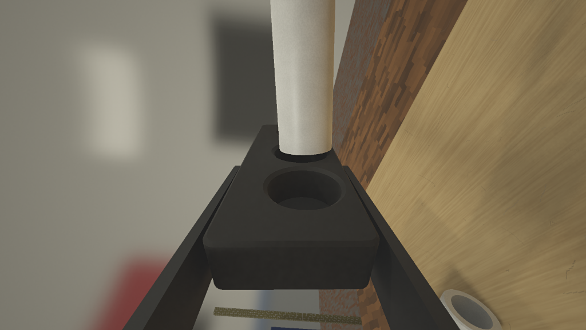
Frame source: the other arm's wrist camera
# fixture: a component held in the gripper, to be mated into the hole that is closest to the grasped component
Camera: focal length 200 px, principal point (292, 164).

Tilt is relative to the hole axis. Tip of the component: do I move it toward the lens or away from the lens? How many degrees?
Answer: Away from the lens, 6°
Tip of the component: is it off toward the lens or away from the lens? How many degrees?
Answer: Toward the lens, 6°
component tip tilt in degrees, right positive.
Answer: 3
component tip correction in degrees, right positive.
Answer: -3
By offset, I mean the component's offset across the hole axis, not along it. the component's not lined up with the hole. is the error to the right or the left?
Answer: to the right
